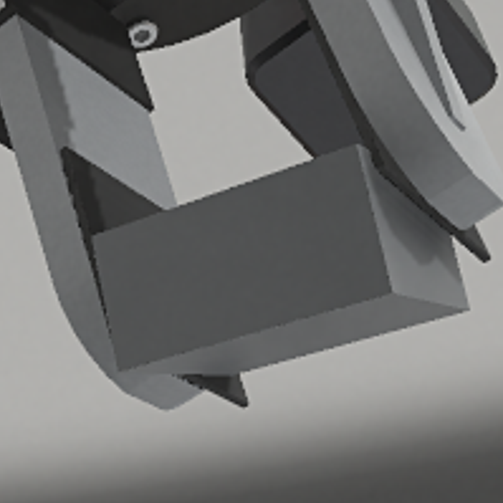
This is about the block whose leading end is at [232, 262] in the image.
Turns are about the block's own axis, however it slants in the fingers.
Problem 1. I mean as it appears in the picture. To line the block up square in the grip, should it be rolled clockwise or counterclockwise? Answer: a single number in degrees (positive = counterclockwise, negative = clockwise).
15
